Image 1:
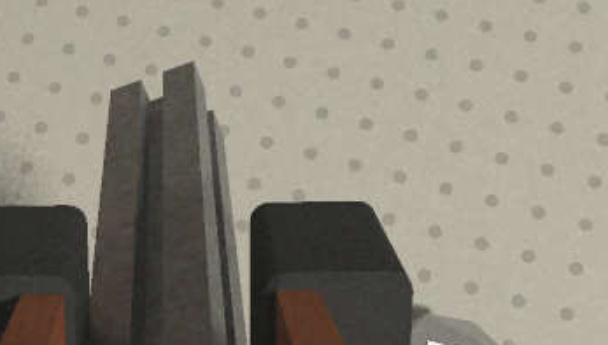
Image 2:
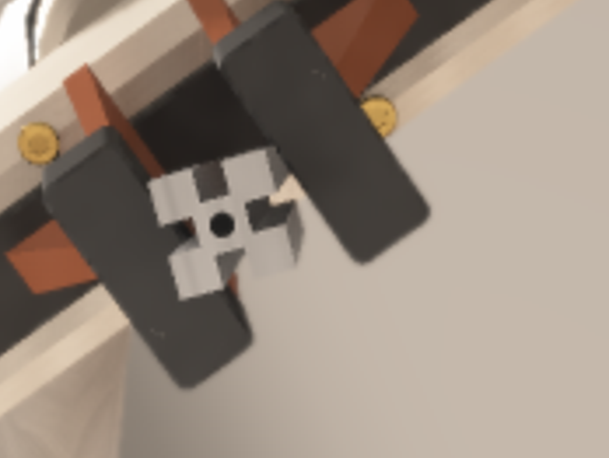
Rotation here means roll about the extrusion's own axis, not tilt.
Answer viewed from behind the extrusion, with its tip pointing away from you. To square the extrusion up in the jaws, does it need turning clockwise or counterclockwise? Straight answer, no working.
clockwise
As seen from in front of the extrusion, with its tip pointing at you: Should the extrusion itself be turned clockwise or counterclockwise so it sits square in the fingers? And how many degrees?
counterclockwise, 20°
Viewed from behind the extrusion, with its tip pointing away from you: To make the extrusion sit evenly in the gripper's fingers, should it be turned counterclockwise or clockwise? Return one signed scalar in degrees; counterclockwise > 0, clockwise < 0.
-20
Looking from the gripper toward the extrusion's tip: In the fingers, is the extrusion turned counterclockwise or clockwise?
counterclockwise
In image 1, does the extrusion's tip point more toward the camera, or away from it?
away
